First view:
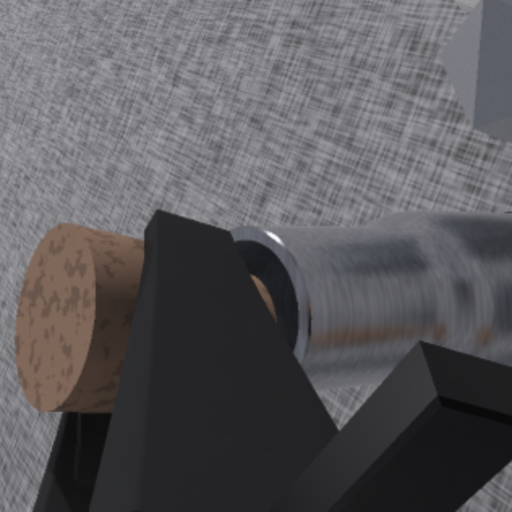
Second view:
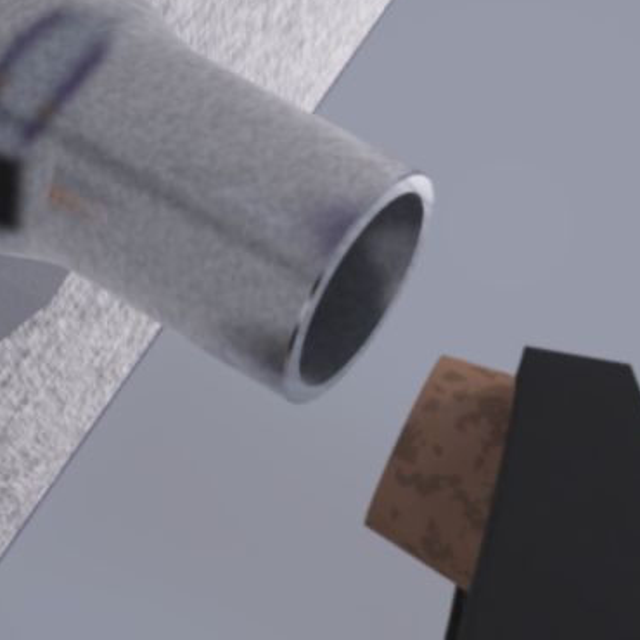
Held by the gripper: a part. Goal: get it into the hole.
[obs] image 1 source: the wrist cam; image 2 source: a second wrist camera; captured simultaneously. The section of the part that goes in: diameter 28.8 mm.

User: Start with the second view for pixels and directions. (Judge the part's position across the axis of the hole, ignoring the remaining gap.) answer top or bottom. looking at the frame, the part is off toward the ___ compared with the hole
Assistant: bottom

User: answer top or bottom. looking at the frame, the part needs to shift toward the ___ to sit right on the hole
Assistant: top

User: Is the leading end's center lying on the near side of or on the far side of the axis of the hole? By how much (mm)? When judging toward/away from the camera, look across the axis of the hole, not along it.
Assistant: 2.2 mm to the near side

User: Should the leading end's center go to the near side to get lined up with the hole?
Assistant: no

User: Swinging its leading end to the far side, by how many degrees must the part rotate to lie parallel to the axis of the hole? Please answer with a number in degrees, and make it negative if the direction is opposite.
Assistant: 8.3

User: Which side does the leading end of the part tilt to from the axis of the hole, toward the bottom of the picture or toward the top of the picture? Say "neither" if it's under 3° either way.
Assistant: down

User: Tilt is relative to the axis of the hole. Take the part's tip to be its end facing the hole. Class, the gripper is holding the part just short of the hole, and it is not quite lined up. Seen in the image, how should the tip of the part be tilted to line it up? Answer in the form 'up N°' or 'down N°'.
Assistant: up 5.5°
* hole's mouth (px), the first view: (247, 311)
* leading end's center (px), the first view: (236, 336)
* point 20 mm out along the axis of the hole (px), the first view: (170, 316)
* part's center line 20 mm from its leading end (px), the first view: (143, 325)
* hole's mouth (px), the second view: (364, 289)
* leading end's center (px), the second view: (404, 438)
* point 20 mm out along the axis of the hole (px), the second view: (491, 361)
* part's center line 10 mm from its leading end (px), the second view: (475, 471)
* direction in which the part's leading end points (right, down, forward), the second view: [-0.91, -0.41, 0.06]
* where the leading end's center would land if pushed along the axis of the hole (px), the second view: (305, 379)
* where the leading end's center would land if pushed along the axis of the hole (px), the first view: (296, 331)

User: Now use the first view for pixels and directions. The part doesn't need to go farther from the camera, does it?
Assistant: Yes, it does.
